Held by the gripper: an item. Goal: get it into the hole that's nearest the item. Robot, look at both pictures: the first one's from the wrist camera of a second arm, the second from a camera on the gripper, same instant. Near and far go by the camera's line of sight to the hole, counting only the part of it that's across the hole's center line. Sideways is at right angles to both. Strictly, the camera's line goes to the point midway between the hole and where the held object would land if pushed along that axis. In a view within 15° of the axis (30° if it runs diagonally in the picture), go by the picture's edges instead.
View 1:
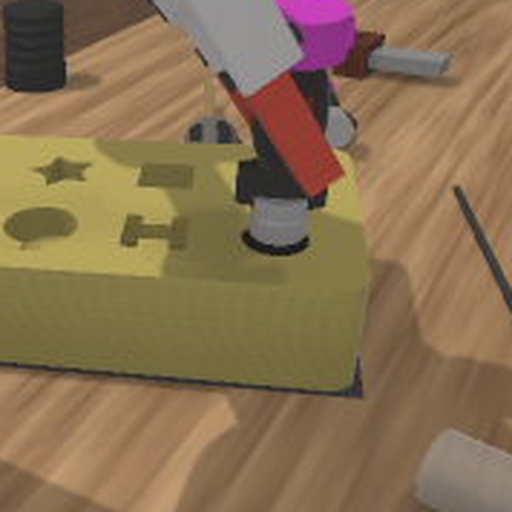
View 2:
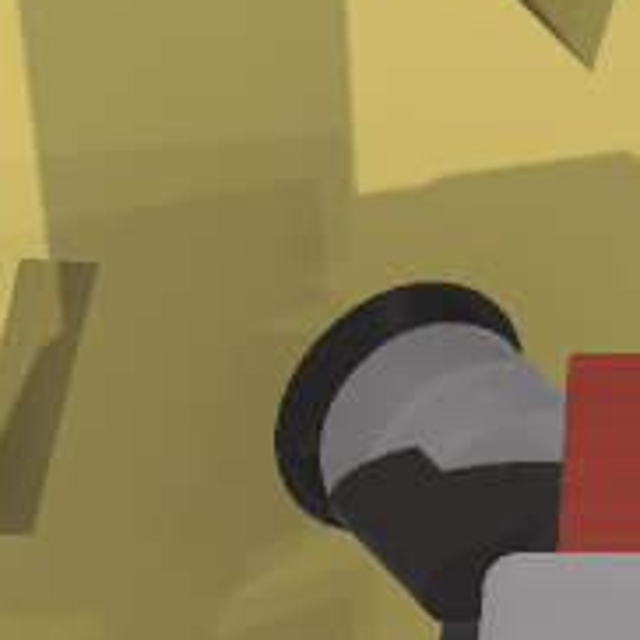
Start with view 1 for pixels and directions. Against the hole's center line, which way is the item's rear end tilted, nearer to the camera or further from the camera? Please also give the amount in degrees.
nearer, 1 degree
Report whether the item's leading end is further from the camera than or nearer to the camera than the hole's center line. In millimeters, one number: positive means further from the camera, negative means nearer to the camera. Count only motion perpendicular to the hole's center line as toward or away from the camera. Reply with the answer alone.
0.1
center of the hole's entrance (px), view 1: (275, 238)
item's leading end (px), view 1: (276, 231)
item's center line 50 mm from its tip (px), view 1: (296, 40)
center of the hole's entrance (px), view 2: (402, 409)
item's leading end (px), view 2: (421, 424)
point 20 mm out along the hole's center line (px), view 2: (576, 575)
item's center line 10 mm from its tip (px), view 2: (506, 506)
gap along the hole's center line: 2.0 mm
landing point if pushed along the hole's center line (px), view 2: (405, 408)
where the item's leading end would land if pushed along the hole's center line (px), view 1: (276, 238)
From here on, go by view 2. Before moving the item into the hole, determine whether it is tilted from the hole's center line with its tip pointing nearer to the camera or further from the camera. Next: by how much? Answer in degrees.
0 degrees
